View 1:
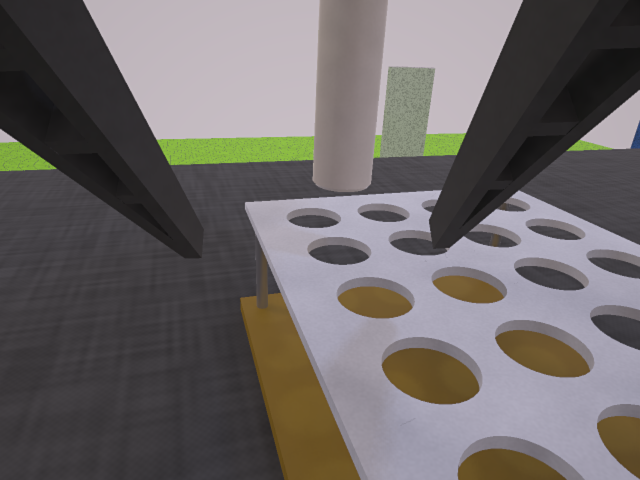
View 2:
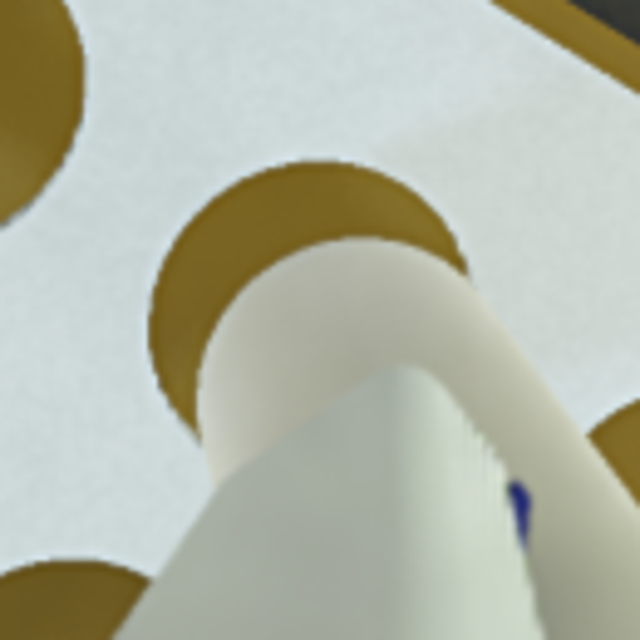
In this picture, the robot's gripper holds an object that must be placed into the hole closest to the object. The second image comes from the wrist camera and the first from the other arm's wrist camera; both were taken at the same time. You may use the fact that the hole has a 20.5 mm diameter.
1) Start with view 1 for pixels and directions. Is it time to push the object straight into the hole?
Yes. It's lined up and straight, so guide it straight in.
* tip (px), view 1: [341, 183]
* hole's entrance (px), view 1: [339, 249]
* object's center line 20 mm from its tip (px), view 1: [346, 114]
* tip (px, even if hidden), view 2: [354, 391]
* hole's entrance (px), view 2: [314, 323]
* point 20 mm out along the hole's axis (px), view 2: [347, 396]
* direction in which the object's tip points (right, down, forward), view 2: [-0.22, -0.03, 0.98]
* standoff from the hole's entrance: 22.0 mm
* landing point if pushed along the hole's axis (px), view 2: [317, 311]
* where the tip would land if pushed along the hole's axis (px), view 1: [337, 250]
